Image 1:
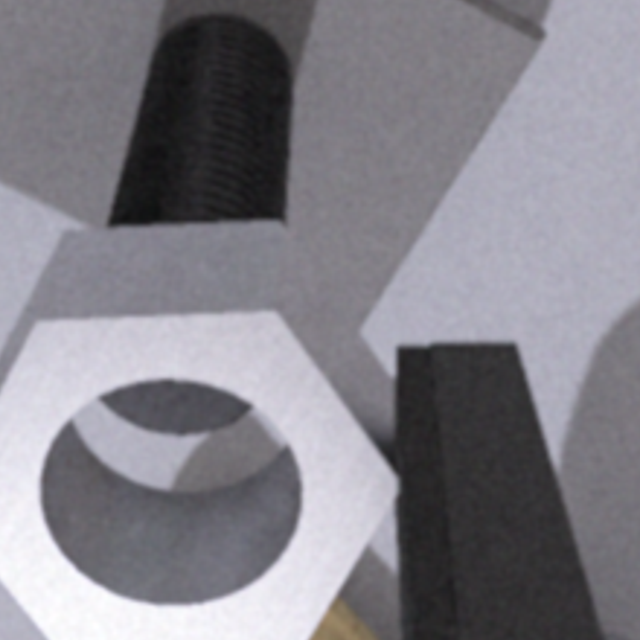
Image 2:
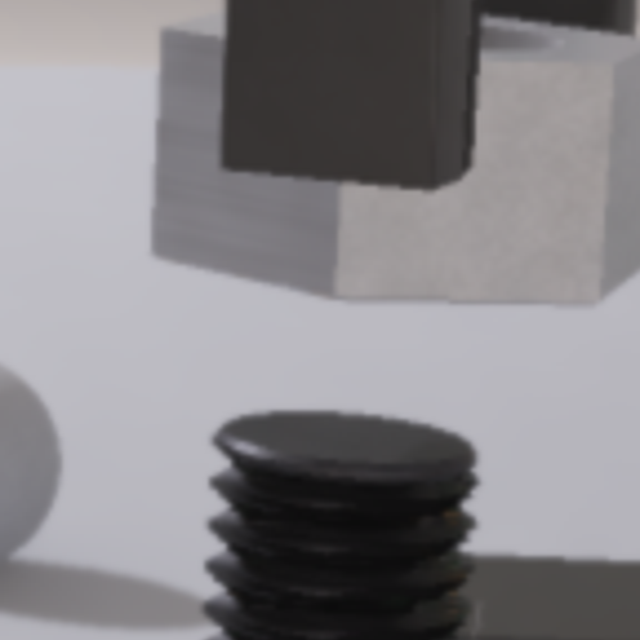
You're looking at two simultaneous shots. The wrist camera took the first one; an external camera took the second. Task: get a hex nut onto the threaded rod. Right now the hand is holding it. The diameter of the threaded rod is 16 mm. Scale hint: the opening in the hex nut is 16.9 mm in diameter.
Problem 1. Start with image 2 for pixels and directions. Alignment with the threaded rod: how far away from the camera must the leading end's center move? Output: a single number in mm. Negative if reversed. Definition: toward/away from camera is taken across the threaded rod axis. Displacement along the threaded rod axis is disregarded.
2
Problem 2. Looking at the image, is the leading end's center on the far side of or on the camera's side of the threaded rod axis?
Camera's side
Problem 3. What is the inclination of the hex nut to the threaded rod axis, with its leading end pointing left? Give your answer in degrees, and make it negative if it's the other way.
0
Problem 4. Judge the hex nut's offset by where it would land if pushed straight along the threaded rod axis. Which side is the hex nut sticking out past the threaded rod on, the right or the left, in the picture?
right
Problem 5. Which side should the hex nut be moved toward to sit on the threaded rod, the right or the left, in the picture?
left
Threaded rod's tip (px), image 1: x=177, y=351
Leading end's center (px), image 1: x=185, y=388
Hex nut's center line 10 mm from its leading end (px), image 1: x=175, y=464
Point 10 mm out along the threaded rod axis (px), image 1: x=167, y=419
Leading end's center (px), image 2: x=400, y=264
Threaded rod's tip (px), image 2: x=346, y=435
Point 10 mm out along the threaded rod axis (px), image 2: x=355, y=270
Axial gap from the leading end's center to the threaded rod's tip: 11 mm
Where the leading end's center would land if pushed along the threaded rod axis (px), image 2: x=389, y=446
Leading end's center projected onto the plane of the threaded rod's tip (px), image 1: x=195, y=316
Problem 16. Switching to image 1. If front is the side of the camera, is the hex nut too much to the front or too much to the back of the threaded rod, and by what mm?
Too much to the front, 3 mm.
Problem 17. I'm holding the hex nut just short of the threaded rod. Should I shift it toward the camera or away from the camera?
I should shift it away from the camera.
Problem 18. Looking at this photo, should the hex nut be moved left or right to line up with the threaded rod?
It should be moved left.
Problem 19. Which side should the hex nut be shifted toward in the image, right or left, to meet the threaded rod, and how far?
Left, 1 mm
